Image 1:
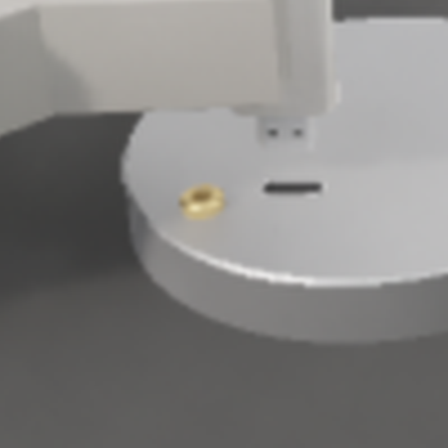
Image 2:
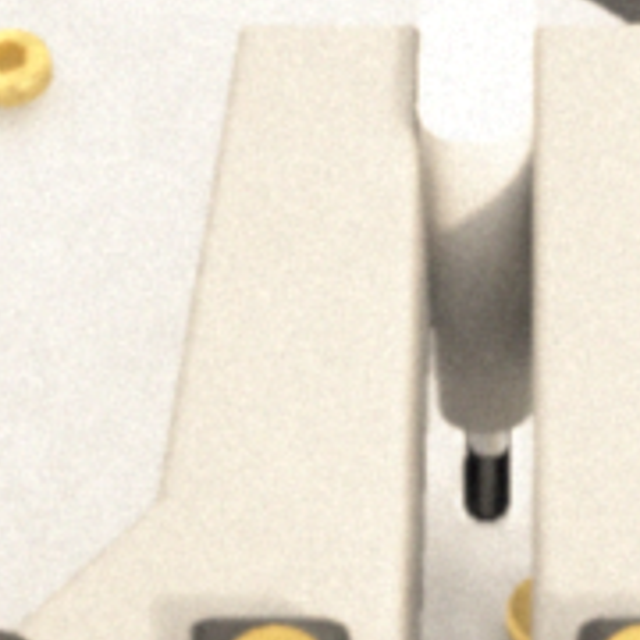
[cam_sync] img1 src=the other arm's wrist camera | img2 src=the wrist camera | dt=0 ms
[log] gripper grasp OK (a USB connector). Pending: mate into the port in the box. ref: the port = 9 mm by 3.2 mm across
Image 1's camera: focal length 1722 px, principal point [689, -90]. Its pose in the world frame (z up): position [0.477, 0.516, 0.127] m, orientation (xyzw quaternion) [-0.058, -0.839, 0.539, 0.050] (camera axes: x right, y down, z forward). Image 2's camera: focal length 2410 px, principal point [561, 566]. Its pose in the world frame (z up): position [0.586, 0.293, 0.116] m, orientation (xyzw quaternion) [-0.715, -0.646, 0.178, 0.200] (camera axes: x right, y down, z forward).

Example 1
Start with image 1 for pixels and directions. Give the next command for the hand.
It's lined up and straight, so push it straight in.
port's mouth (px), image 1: [292, 188]
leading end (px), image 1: [288, 147]
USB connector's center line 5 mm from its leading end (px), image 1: [285, 117]
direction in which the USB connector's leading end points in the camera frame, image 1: [-0.02, 0.91, 0.42]
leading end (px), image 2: [489, 402]
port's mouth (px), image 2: [487, 465]
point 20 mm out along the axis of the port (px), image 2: [479, 275]
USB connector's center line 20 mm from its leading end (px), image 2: [481, 196]
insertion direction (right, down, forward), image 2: [0.00, 0.52, 0.86]
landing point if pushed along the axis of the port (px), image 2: [491, 465]
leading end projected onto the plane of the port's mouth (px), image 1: [292, 189]
